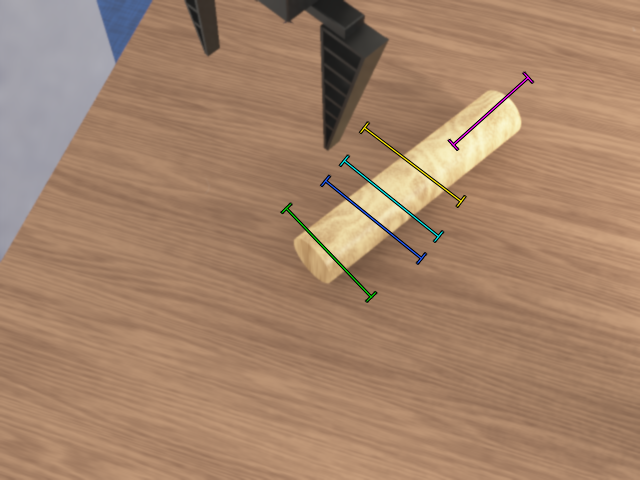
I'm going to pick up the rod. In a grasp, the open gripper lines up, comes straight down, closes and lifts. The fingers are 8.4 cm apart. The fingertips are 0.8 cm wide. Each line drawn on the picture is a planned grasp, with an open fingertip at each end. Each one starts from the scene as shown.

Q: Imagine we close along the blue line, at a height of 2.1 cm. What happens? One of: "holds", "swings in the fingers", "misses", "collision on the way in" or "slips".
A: holds

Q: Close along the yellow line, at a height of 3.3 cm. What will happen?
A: It slips out as the fingers close.

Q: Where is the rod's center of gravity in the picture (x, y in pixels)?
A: (411, 182)
